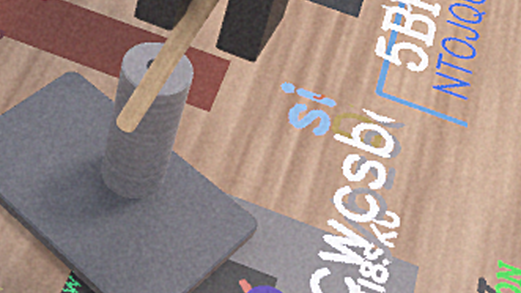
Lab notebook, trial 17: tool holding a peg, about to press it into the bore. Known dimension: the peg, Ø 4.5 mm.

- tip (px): [125, 124]
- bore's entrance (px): [158, 67]
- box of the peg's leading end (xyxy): [116, 116, 134, 132]
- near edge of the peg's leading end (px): [124, 131]
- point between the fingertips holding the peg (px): [209, 20]
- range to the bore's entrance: 23.9 cm
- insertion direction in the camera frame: [-0.14, 0.66, 0.73]
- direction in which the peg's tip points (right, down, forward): [-0.42, 0.68, 0.60]
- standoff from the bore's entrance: 0.14 cm
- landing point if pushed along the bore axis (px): [124, 128]
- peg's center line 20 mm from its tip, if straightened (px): [139, 62]
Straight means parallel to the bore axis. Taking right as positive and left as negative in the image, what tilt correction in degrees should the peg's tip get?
16°
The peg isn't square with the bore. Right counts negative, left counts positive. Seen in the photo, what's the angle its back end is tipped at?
-16°
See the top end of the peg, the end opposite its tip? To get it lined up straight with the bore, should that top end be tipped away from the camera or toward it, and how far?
Toward the camera, 9 degrees.
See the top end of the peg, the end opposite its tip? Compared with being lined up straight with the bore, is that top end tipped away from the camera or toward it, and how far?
Away from the camera, 9 degrees.
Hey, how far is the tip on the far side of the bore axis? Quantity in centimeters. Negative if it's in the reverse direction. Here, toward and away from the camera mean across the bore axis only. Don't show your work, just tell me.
-2.05
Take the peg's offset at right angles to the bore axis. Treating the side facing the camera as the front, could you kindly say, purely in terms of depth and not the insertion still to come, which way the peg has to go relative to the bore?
Toward the back
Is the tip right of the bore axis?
no
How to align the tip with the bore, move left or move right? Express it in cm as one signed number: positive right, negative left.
0.42
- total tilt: 18°
